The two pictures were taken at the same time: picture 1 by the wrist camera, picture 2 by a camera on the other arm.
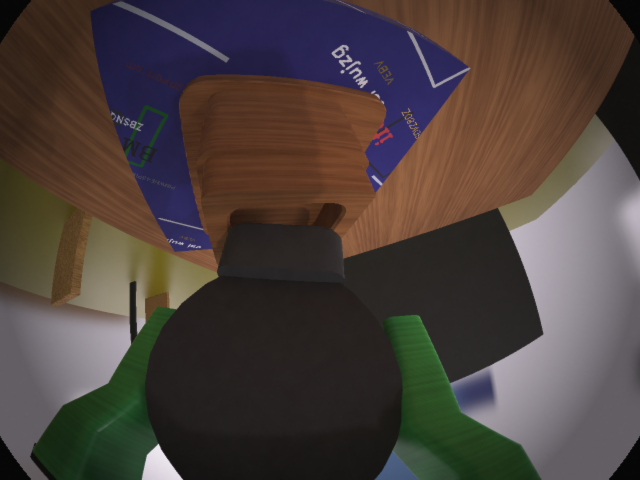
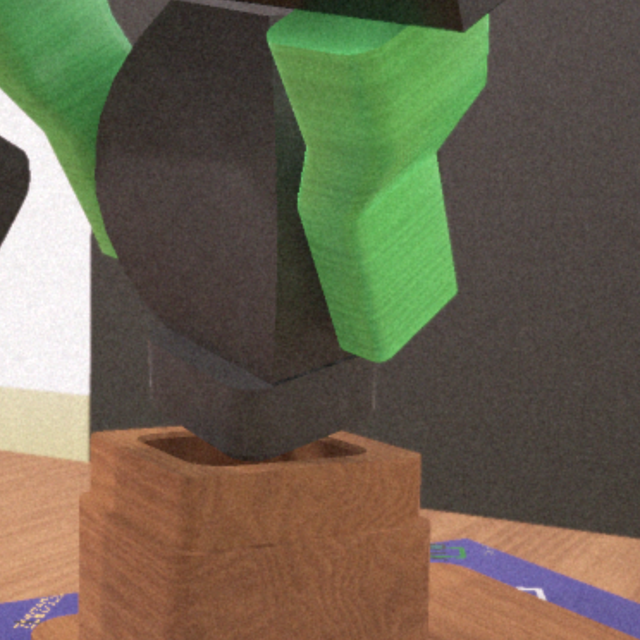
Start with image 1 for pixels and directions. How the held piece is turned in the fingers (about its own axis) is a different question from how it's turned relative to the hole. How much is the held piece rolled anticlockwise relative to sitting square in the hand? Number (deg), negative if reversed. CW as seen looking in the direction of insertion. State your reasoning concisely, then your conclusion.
Across its tip, its midline runs from (238, 253) to (333, 258)
Square in the fingers, that would run from (239, 255) to (334, 256)
So it's rolled about 5° clockwise
Final answer: -5
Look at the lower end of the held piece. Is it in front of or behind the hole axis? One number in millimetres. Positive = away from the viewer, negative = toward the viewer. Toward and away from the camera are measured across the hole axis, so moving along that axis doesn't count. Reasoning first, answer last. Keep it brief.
Image 1: tip at (285, 256), hole at (283, 235)
Image 2: tip at (262, 408), hole at (249, 443)
Let g be the gap along the axis, d the offset away from image 1's camera, and s the offset to the right in image 1
s ≈ -0.5 mm
In image 1 it looks 6.6 mm out along the axis: 0.9 g + 0.44 d = 6.6
In image 2 it looks 2.1 mm across the axis (right is positive): 0.76 d - 0.65 s = 2.1
Solving: g = 6.2 mm, d = 2.3 mm
Final answer: +2.3
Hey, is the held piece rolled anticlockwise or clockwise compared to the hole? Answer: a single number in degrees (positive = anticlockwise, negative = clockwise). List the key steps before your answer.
Across its tip, its midline runs from (238, 253) to (333, 258)
Matched to the hole, that would run from (237, 248) to (331, 263)
So it's rolled about 11° anticlockwise
Final answer: +11
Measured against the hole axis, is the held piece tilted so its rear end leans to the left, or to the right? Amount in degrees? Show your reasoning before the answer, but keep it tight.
Tip at (285, 256)
50 mm back along its center line: (274, 430)
If it were straight, that would be at (321, 417)
The difference has a component of 44.5 px to the left
At about 3.85 px/mm, that's 44.5 / 3.85 = 11.6 mm
Its rear end leans asin(11.6 / 50) = 13° that way, so its tip points to the right
Final answer: Left, 13 deg
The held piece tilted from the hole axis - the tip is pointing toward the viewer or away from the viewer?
Away
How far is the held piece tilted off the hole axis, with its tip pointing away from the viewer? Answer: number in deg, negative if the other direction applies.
+13
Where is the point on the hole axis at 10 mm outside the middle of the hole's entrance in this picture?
(288, 265)
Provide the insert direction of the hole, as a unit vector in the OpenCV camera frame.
[-0.22, -0.89, 0.39]
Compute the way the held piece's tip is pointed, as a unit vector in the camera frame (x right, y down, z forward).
[0.00, -0.79, 0.61]
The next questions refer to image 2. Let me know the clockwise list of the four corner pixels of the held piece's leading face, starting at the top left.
(144, 402), (275, 359), (382, 414), (247, 468)
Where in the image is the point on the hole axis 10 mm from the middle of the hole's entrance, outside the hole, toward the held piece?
(250, 388)
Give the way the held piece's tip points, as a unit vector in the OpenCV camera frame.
[-0.01, 0.92, 0.39]
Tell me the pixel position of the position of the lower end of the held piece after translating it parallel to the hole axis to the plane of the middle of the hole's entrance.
(261, 442)
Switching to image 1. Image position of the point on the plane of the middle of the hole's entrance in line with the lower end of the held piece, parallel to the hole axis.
(282, 238)
